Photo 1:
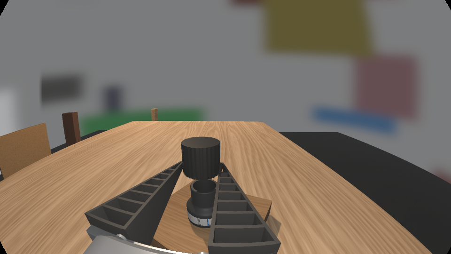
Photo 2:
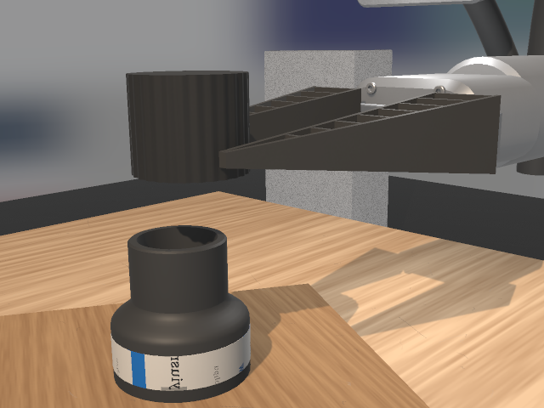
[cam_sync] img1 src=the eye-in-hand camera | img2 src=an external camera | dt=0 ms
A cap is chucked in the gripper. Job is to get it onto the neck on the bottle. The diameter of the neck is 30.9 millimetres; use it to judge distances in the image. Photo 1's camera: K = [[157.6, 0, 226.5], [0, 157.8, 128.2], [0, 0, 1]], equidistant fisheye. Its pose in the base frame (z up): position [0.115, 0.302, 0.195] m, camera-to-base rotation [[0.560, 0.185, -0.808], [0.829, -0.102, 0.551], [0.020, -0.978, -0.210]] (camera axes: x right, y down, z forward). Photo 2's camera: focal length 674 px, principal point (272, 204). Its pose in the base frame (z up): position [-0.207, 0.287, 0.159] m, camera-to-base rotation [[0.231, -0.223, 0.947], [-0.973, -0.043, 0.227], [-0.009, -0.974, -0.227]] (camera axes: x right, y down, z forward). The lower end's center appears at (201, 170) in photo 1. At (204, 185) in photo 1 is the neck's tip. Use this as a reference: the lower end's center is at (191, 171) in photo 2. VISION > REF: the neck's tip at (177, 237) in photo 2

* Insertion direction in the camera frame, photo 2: [0.01, 0.97, 0.23]
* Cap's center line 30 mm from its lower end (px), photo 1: (200, 141)
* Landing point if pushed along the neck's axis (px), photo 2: (193, 235)
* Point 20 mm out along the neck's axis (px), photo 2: (174, 174)
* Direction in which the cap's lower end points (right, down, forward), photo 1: [-0.02, 0.98, 0.21]
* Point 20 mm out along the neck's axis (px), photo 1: (203, 168)
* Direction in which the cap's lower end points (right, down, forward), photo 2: [0.01, 0.97, 0.23]

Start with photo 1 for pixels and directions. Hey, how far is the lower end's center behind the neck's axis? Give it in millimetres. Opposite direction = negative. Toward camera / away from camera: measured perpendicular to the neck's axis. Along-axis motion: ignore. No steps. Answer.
-5.1
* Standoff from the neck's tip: 20.4 mm
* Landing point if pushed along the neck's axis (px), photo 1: (202, 187)
